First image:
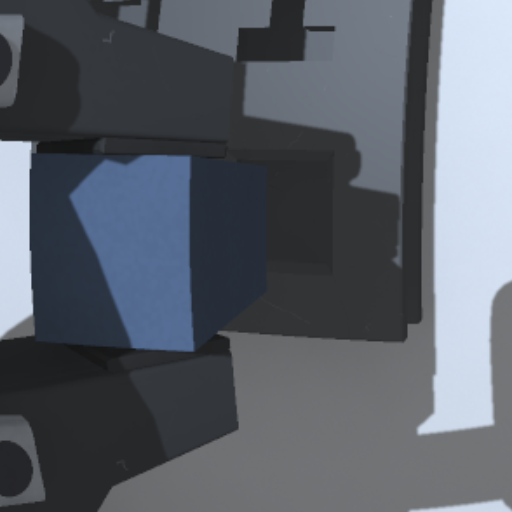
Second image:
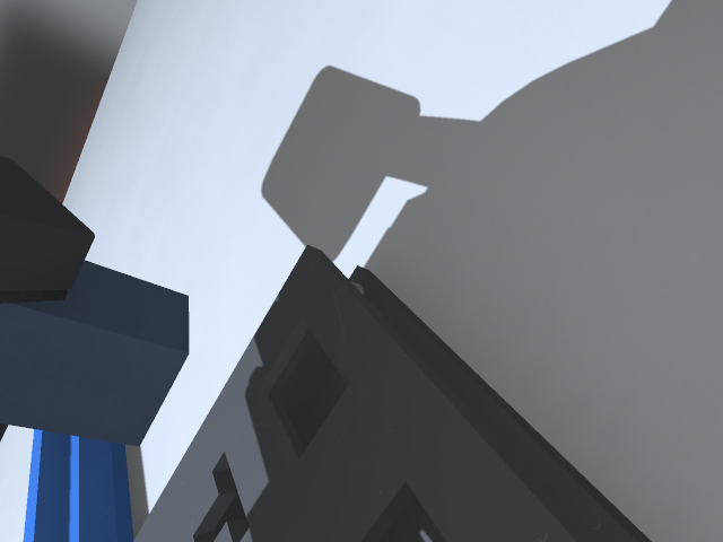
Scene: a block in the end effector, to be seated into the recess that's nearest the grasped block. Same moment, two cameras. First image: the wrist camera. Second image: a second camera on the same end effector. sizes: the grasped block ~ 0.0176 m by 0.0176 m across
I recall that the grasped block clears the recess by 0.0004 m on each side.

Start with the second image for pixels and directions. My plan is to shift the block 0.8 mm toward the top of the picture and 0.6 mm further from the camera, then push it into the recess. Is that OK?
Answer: Not yet. That move goes the wrong way. Tilt the block's back end 6° toward the bottom of the picture and 10° nearer to the camera, pivoting on its tip. Move the block 0.8 mm toward the bottom of the picture and 0.6 mm further from the camera. Then push it straight in.
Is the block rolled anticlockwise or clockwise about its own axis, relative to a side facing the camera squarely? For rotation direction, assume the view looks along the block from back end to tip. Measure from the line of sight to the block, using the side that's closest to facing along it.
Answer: clockwise
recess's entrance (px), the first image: (276, 211)
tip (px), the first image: (209, 227)
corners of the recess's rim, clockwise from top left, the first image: (232, 159), (324, 160), (323, 265), (232, 260)
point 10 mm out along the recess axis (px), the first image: (254, 214)
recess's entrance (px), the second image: (297, 389)
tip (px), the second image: (166, 365)
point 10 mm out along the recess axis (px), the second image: (254, 383)
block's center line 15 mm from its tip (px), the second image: (62, 338)
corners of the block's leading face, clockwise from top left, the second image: (188, 295), (189, 353), (139, 446), (148, 374)
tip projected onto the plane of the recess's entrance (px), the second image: (299, 385)
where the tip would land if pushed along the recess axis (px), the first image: (276, 217)
